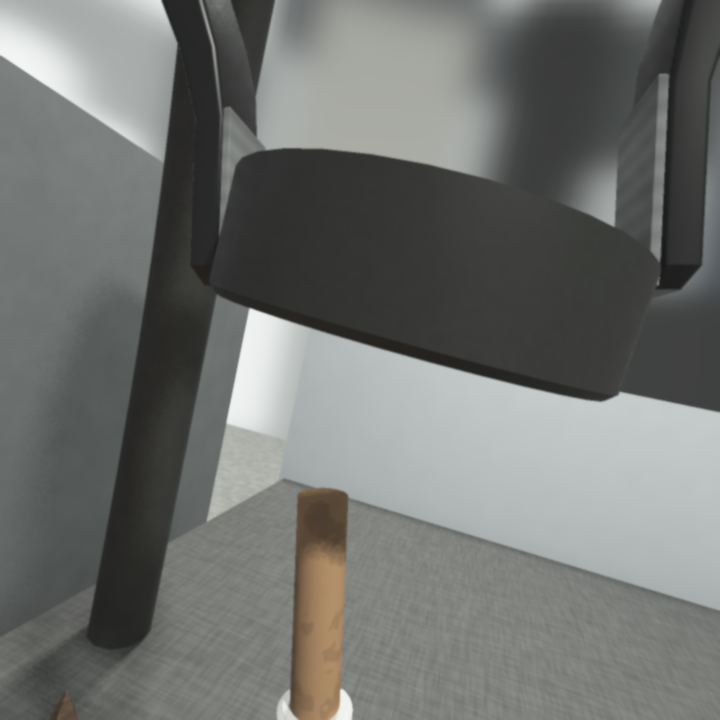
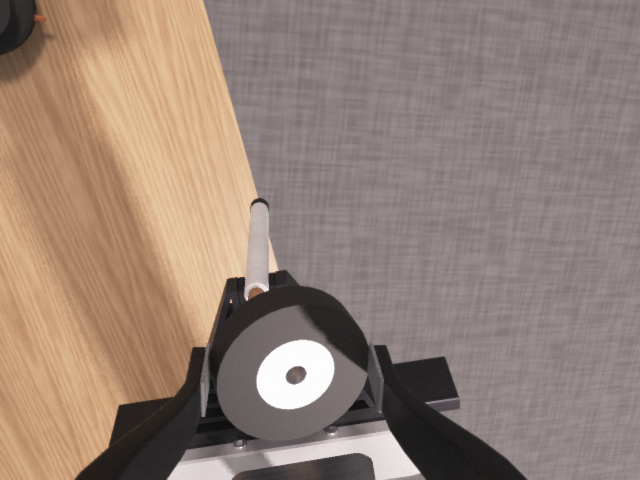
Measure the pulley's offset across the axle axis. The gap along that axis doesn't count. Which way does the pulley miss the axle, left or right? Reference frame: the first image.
right

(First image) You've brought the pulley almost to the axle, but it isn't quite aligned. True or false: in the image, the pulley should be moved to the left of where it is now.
True

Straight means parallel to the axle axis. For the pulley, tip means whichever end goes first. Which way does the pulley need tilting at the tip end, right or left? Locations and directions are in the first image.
Right

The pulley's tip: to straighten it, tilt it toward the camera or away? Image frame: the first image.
Toward, by 6°.
